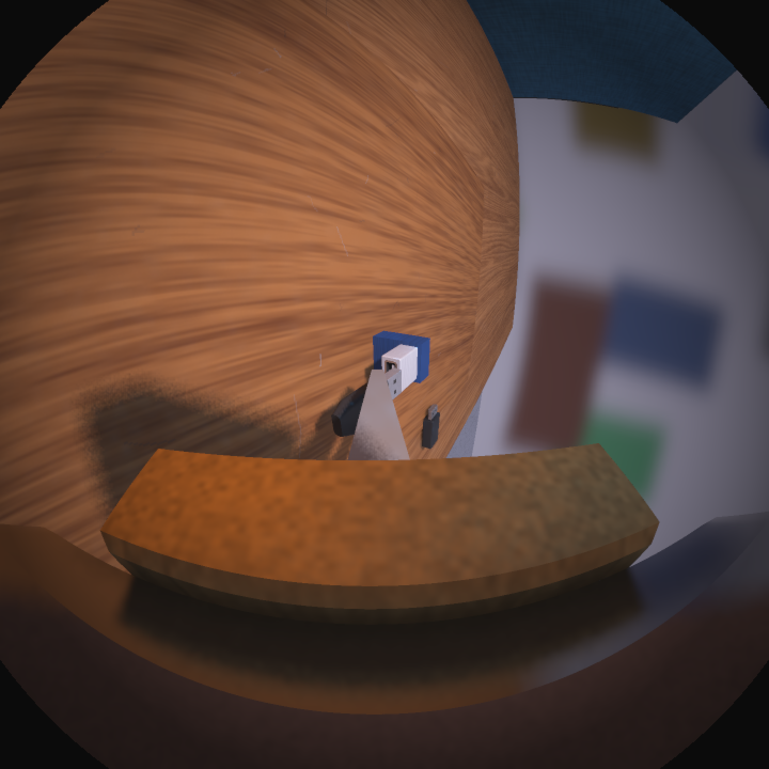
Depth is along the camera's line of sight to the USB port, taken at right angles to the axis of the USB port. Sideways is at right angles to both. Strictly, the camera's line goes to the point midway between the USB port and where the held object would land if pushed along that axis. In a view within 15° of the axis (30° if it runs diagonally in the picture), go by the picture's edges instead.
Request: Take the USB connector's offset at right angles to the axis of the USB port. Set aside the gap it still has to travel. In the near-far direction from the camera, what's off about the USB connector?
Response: It's too near the camera.
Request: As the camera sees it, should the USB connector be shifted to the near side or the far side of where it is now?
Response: the far side
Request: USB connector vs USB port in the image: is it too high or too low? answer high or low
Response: low
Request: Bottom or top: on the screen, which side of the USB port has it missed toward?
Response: bottom
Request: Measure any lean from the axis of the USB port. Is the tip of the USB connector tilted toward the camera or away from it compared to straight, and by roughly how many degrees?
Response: Toward the camera, 6°
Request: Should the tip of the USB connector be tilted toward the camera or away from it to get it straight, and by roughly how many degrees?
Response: Away from the camera, 6°
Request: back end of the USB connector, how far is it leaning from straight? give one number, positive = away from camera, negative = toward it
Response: +6°
